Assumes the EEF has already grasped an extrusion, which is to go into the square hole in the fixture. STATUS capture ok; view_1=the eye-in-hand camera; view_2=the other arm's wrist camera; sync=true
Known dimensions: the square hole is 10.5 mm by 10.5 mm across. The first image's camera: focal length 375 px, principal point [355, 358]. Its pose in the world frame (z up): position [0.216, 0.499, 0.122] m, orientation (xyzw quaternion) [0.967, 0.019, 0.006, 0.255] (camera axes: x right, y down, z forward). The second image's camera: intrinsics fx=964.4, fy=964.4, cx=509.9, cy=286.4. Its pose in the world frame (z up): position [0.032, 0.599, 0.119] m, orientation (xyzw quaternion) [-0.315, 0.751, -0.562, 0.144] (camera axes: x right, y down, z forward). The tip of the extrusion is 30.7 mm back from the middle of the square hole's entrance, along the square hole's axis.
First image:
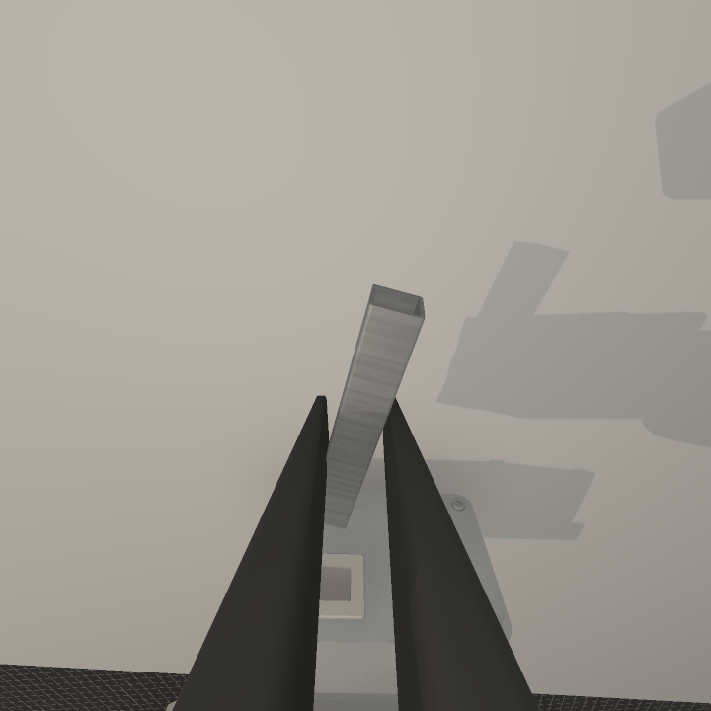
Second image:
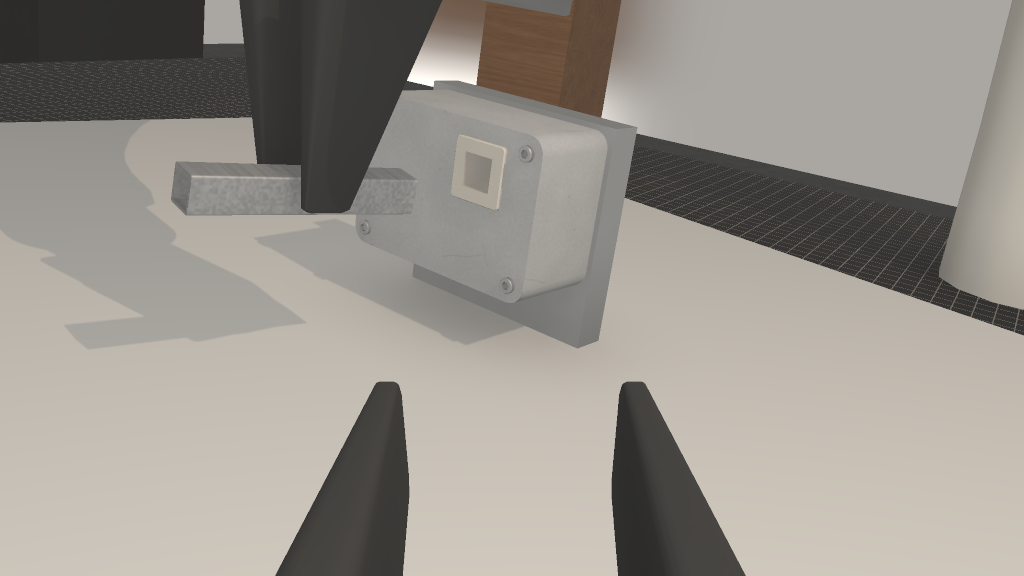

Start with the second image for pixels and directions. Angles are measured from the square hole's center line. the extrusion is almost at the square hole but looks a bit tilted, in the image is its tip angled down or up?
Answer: its tip is angled down.
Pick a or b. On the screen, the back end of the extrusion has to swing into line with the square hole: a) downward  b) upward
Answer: a
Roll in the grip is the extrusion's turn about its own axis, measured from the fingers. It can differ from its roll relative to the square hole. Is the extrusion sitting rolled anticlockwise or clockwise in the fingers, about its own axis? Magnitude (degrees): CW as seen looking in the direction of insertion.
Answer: Clockwise, 6 degrees
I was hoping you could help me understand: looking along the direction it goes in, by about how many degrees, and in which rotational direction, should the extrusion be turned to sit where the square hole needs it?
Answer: 6° counterclockwise
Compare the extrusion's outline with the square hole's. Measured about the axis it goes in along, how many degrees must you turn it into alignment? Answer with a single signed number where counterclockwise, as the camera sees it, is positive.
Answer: +6 degrees
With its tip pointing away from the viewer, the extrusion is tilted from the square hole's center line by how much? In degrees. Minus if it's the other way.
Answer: -9
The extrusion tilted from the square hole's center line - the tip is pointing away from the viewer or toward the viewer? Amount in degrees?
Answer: Toward, 9 degrees
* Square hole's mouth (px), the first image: [333, 582]
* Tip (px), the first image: [330, 508]
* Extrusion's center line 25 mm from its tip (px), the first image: [351, 443]
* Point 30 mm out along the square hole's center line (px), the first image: [334, 517]
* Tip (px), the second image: [405, 191]
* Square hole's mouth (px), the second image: [476, 172]
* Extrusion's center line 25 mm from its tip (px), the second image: [324, 190]
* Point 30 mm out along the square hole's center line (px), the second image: [404, 181]
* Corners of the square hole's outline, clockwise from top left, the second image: [465, 151], [492, 159], [487, 194], [461, 185]
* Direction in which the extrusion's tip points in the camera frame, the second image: [0.76, -0.05, 0.65]
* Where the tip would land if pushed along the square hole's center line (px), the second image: [479, 181]
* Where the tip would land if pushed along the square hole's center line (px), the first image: [329, 574]
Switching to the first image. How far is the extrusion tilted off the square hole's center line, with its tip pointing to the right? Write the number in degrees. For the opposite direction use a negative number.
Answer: -11
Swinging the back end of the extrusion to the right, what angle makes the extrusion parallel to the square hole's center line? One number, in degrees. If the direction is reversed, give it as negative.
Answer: -11
